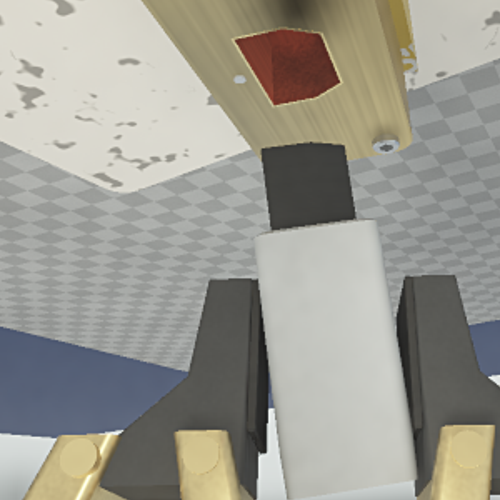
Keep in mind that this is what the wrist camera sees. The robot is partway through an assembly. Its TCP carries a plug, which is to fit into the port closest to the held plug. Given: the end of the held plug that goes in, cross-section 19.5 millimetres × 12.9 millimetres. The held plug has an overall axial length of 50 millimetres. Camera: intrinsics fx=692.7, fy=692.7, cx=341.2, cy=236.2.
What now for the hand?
Swing the plug's back end 4° left and 8° towards the camera, pivoting on its tip. Roll it 14° counterclockwise, as seen from its back end. Move the plug 1.0 mm left and 3.9 mm towards the camera. Then guide it straight in.
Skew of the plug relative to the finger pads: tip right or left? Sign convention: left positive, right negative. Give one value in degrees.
7
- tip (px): (304, 164)
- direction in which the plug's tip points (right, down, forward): [-0.15, -0.96, 0.24]
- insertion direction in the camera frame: [-0.08, -0.93, 0.37]
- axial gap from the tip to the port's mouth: 16.4 mm
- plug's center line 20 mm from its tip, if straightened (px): (311, 280)
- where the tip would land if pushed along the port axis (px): (299, 80)
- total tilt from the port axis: 9°
